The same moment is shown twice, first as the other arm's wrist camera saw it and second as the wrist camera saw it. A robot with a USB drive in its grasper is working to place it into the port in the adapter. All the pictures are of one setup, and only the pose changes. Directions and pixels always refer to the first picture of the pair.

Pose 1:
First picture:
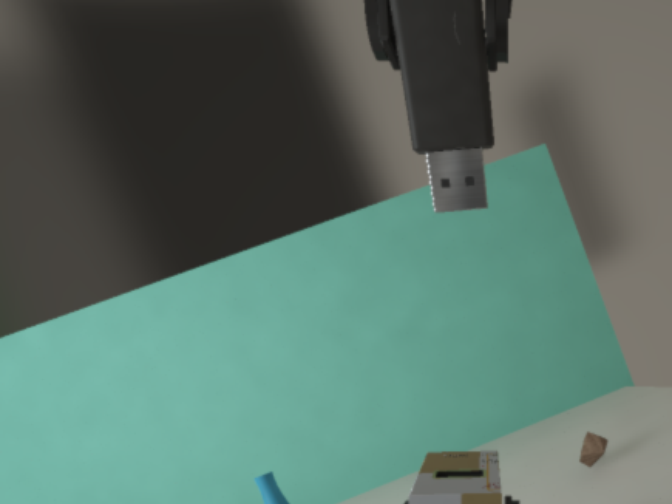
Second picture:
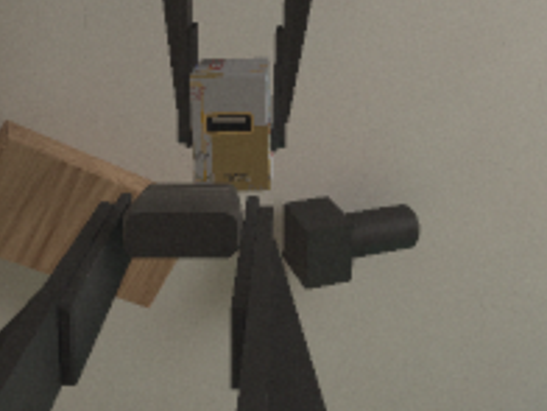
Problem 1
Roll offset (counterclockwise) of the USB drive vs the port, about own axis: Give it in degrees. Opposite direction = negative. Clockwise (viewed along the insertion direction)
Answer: -2.6

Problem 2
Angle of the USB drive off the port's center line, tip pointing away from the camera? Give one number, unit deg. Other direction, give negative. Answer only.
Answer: 12.6

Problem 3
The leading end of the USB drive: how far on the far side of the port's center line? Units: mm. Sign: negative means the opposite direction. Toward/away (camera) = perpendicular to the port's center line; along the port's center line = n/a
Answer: -2.4

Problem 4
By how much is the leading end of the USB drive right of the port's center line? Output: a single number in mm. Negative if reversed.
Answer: 2.0

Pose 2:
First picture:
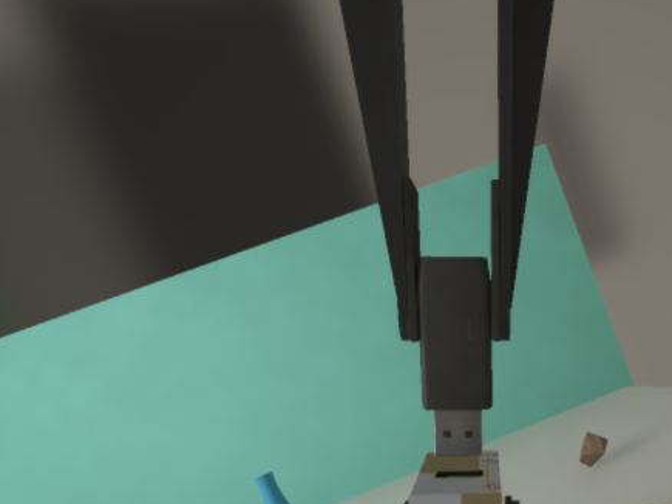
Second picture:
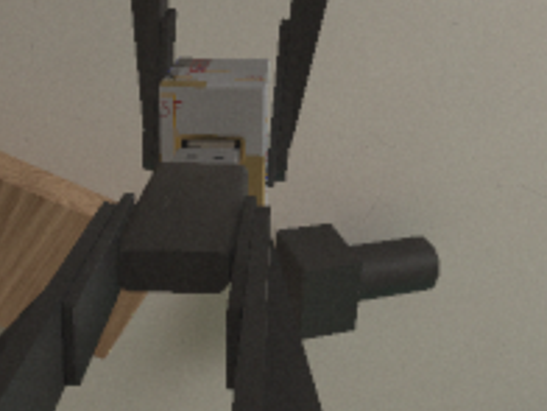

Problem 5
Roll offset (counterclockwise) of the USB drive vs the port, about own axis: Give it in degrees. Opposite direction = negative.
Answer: 0.0

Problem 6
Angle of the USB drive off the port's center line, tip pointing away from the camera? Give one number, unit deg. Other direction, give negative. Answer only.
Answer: 0.0

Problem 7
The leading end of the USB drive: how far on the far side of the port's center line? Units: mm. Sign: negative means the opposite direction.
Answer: 0.0

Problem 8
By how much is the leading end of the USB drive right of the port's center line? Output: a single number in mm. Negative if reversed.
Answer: 0.0

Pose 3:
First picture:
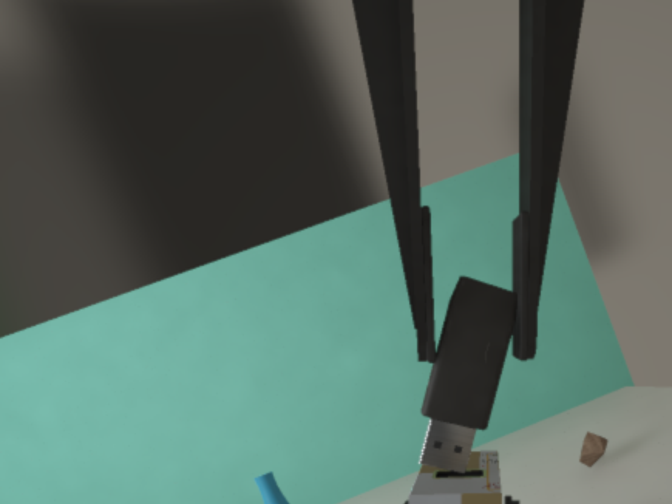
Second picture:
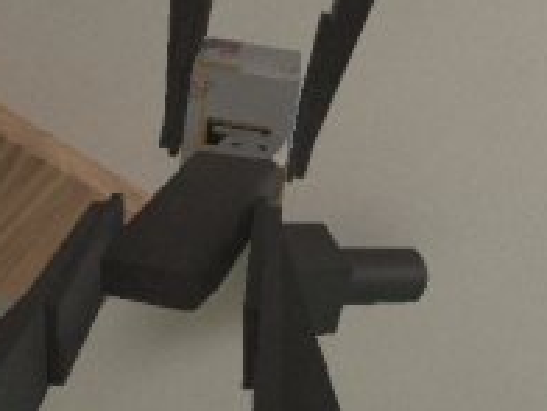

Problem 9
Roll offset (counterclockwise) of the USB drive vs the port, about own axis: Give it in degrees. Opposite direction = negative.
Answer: 8.0

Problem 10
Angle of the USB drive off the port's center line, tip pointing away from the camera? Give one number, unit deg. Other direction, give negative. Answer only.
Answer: -7.6

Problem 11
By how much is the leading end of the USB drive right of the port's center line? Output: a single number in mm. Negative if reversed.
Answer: -4.5

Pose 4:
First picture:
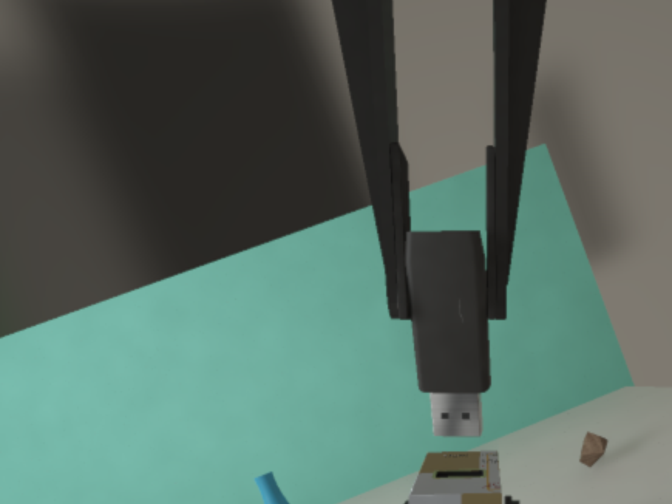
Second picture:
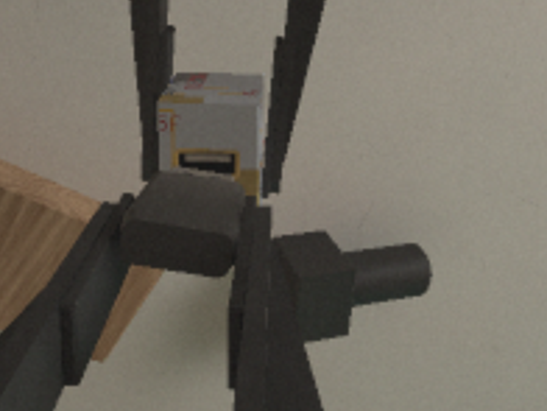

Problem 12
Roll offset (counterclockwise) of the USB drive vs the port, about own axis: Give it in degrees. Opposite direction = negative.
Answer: -8.5

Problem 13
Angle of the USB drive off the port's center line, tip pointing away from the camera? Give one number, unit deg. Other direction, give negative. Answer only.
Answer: 9.2

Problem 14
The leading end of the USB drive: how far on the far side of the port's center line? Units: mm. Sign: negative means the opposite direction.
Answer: 0.0

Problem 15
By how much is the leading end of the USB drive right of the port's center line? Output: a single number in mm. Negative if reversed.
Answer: 0.0

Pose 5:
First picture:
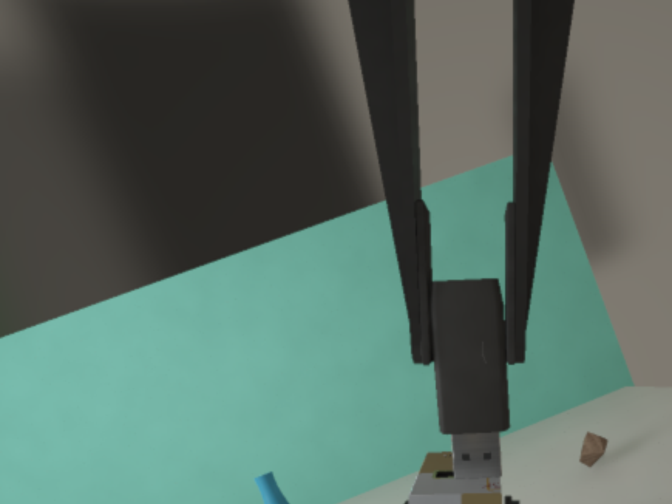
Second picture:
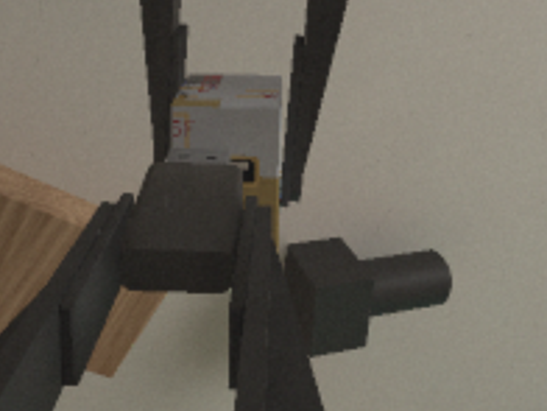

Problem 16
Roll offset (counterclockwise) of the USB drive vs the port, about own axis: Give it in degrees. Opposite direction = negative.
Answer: -2.0

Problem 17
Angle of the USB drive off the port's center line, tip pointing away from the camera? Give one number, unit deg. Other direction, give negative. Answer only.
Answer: 0.1

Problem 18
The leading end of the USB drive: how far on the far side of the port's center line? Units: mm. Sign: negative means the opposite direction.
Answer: -2.7

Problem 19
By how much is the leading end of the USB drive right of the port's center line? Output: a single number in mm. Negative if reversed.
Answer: 4.8
